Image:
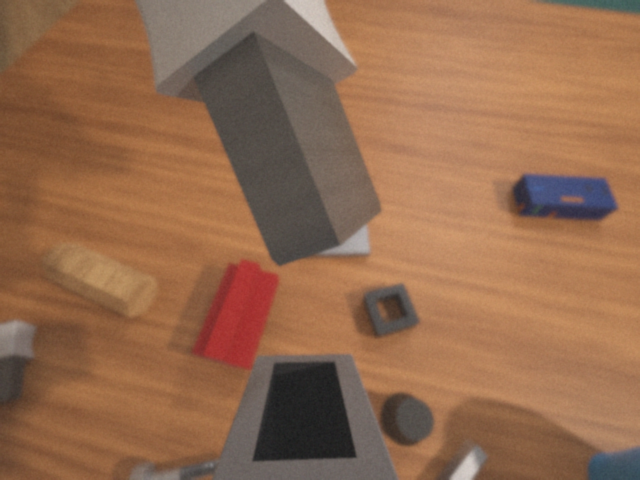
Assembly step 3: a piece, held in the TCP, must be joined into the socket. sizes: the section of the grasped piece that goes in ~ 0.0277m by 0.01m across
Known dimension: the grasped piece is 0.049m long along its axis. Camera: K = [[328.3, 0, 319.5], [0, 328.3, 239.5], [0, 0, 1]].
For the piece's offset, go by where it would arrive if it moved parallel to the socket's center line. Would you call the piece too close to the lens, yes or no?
Yes

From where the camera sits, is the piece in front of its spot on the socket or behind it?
in front

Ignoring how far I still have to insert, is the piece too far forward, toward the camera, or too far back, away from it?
It's too far forward.

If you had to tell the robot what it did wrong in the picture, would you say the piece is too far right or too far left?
I'd say it's too far right.

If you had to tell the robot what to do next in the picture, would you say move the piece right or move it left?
I'd say move it left.

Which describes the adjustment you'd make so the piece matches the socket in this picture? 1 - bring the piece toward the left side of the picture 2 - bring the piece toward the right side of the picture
1

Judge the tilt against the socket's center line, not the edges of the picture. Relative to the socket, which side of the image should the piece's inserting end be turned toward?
Left

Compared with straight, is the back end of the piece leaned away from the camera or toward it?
Toward the camera

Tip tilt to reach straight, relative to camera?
3.5° toward the camera.

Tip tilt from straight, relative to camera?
3.5° away from the camera.
